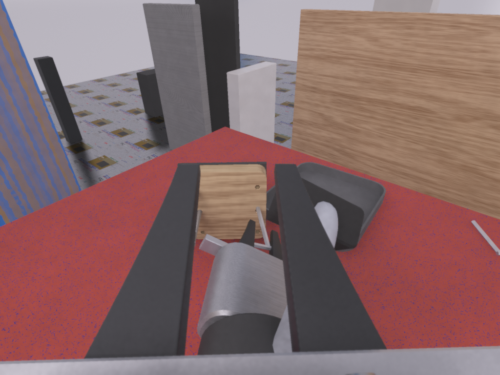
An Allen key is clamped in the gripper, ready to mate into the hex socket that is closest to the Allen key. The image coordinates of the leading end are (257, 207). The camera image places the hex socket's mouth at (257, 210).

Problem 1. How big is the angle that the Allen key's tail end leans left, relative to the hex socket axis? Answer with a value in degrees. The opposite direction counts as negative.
-9

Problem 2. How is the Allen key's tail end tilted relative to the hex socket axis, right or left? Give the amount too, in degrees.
right, 9°

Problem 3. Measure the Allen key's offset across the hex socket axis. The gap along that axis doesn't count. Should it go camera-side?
No.

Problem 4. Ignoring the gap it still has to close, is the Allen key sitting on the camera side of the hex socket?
Yes

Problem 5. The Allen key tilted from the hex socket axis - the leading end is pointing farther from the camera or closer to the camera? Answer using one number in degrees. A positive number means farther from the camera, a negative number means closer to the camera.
-7

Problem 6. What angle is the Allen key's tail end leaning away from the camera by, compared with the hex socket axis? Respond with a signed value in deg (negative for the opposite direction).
+7

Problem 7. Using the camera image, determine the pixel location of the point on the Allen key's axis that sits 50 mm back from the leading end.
(267, 246)

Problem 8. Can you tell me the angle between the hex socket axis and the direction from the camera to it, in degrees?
39°

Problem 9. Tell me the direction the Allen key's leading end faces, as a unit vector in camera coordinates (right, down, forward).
[-0.16, -0.65, 0.75]

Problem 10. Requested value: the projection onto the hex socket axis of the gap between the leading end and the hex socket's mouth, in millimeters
1.8 mm

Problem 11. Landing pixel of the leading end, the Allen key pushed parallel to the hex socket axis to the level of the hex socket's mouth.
(257, 206)

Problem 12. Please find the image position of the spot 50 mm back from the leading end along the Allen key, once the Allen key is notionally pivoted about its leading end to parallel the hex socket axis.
(259, 242)
